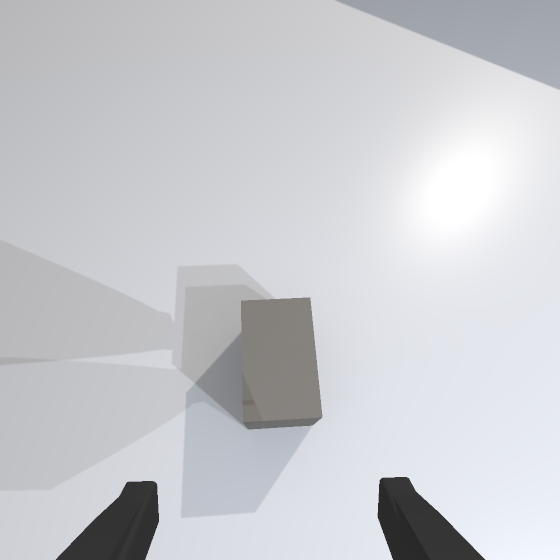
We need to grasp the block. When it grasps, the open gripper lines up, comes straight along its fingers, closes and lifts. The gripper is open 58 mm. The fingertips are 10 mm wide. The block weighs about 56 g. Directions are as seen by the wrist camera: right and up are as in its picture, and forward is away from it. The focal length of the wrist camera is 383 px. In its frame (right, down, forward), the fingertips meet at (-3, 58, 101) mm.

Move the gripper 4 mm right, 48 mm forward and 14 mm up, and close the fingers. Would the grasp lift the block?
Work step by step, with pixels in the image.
Open fingertips: (208, 393) and (356, 391)
Their height above the table: 45 mm
Way in: clear.
Between the pads: nothing. They close 5 mm short of it.
Answer: No

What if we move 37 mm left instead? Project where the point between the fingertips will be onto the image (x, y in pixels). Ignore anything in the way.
(128, 499)

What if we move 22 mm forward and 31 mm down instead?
(271, 556)
